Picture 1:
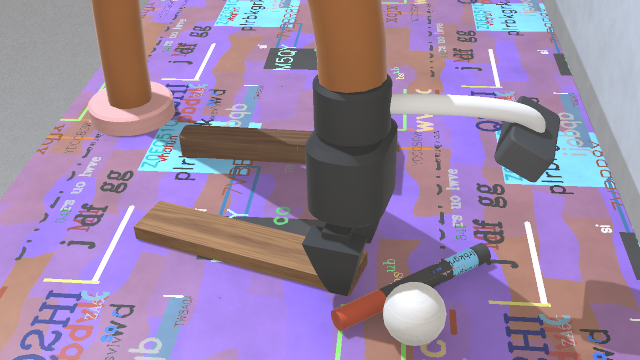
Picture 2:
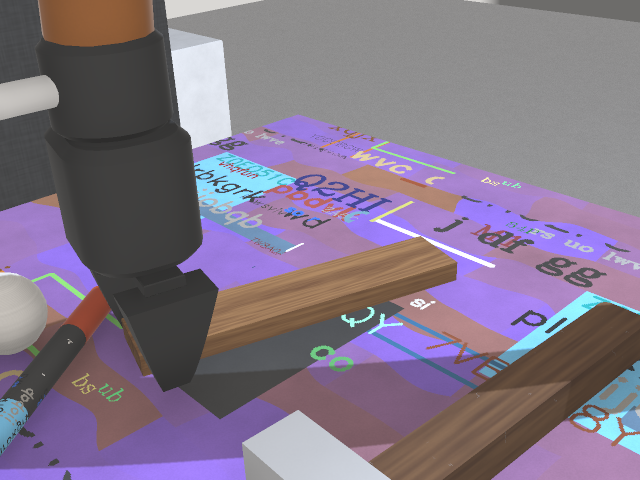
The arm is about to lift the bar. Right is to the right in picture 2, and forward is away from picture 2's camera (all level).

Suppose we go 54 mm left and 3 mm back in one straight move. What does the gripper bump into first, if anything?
The marker
